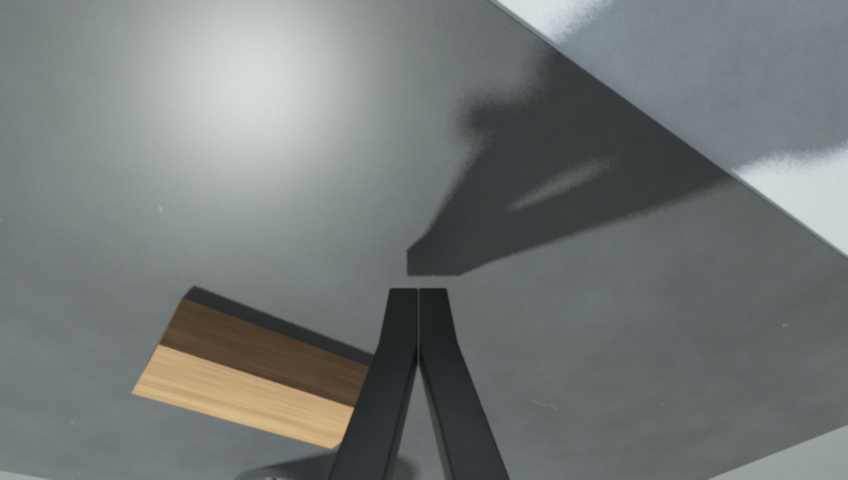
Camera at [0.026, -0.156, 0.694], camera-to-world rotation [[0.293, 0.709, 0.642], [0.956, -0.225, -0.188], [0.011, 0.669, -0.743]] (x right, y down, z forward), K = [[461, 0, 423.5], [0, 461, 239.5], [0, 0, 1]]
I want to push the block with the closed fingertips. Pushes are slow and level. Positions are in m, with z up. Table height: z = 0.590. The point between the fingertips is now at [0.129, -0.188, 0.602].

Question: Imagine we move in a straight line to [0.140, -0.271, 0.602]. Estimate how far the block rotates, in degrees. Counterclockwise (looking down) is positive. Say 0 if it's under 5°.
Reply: 32
